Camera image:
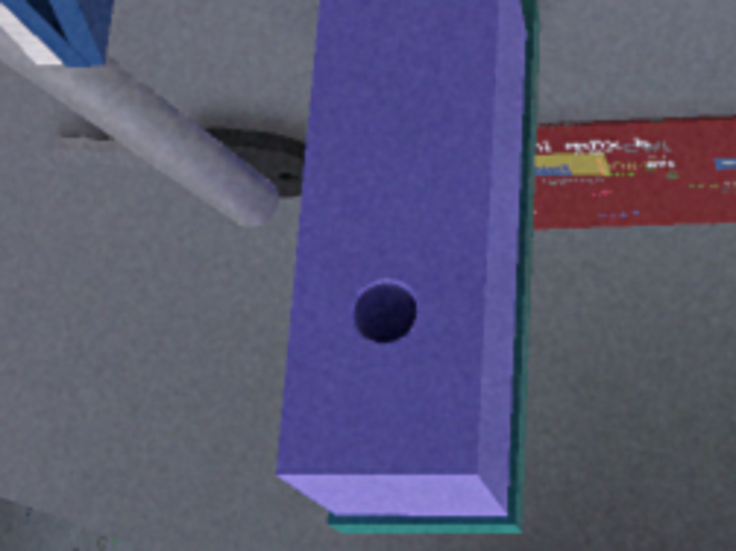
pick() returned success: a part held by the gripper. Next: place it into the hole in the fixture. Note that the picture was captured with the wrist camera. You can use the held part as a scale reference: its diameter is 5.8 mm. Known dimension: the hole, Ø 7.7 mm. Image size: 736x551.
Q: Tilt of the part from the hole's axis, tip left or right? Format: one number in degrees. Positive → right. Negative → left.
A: +13
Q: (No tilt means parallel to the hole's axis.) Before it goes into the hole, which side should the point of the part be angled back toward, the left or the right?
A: It should be angled back toward the left.
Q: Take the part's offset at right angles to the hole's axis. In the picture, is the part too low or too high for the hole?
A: It's too high in the picture.
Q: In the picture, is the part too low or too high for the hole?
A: It's too high in the picture.
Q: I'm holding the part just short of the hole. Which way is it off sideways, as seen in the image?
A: Left.
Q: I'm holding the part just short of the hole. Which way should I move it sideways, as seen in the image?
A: Right.
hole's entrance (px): (384, 311)
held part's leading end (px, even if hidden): (257, 205)
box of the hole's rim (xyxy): [353, 282, 416, 342]
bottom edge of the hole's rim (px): (382, 342)
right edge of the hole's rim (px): (416, 312)
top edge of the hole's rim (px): (386, 281)
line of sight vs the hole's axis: 21°
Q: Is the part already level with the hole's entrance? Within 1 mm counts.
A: no
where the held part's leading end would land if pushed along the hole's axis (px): (297, 256)
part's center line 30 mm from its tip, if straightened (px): (162, 82)
